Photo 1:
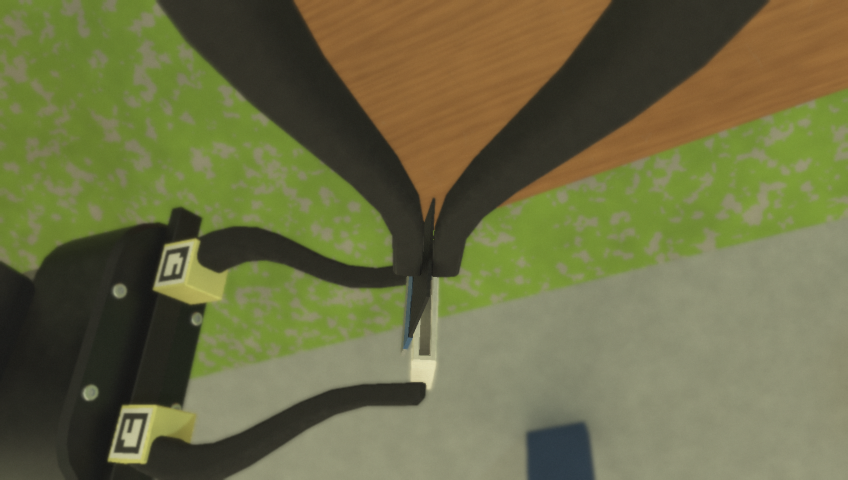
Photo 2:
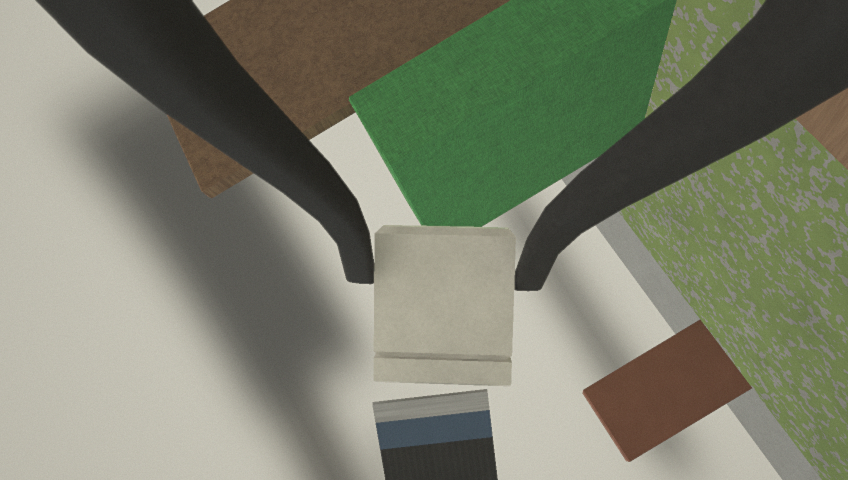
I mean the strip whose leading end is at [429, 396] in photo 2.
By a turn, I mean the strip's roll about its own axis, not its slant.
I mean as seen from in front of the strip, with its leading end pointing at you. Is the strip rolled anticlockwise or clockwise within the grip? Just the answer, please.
anticlockwise
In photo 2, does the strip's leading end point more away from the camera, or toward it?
toward
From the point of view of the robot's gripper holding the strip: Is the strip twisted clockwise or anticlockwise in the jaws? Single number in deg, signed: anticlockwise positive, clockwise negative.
-2
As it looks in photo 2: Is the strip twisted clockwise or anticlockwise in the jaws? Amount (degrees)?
anticlockwise, 2°
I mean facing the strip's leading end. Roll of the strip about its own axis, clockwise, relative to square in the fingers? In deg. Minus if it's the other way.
-2
